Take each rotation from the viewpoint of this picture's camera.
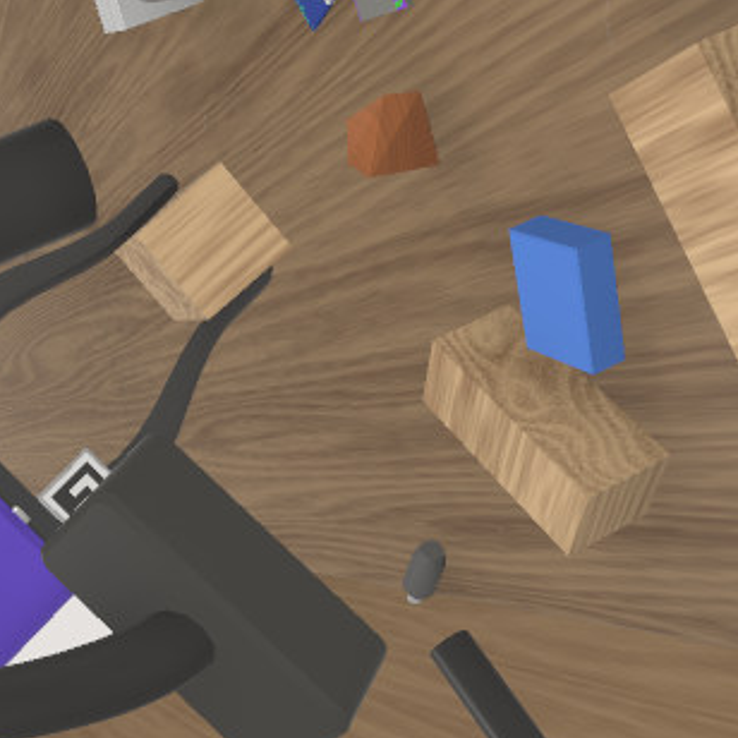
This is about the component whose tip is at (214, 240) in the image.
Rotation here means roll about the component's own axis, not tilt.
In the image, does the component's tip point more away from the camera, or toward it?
Toward
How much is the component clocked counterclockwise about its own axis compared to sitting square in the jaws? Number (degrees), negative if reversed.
-5.0
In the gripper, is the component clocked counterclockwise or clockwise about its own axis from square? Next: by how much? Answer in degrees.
Clockwise, 5.0°
